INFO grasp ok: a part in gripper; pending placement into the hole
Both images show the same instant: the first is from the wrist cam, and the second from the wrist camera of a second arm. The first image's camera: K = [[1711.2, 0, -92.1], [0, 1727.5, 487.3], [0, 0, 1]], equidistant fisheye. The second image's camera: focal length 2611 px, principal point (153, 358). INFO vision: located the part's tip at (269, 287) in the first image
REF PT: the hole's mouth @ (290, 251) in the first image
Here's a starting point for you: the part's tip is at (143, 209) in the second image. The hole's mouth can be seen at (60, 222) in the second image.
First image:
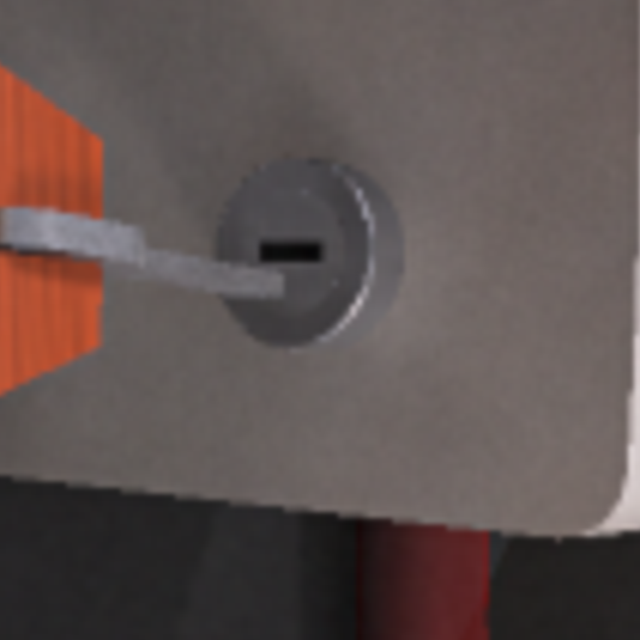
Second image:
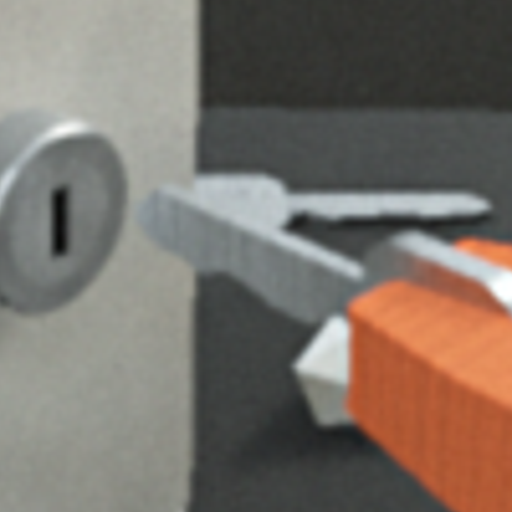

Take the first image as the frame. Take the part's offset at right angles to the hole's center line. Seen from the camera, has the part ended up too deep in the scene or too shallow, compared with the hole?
Too shallow
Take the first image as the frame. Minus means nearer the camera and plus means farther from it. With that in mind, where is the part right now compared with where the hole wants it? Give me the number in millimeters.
-3 mm
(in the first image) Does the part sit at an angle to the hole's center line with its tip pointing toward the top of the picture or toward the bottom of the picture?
down
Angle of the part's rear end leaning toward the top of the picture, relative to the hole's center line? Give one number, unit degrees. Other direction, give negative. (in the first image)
2
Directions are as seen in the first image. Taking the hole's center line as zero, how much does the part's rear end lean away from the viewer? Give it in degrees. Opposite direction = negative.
0
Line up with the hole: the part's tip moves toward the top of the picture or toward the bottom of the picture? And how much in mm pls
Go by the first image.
up, 4 mm
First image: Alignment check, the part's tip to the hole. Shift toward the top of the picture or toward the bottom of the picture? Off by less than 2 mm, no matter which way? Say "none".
up
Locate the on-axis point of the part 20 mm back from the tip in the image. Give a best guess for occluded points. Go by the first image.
(152, 266)
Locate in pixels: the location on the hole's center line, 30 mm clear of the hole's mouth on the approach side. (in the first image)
(116, 224)
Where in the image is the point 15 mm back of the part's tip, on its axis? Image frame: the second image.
(250, 258)
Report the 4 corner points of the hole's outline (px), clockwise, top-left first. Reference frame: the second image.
(51, 190), (68, 183), (69, 253), (52, 260)
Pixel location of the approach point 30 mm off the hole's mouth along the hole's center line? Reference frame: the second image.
(279, 320)
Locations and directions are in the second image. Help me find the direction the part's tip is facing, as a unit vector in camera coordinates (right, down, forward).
[-0.70, -0.35, 0.62]
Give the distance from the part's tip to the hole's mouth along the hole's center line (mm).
8 mm
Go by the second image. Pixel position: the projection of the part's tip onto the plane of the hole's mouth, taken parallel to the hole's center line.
(89, 186)
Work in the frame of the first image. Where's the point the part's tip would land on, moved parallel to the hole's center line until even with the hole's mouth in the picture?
(309, 292)
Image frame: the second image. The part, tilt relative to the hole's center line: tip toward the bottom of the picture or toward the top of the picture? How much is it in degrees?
up, 1°
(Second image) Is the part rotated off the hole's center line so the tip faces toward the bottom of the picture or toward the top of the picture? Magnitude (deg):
up, 1°
